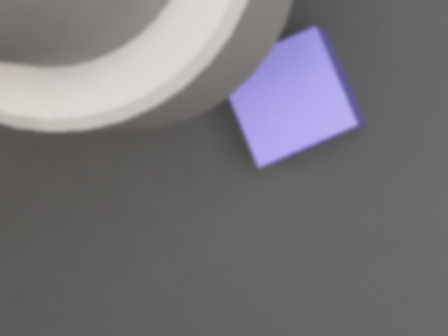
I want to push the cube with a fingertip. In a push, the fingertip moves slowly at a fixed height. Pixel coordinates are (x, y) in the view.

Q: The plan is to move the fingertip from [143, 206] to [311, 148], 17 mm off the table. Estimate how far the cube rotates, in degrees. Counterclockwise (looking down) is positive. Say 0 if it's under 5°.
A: 48
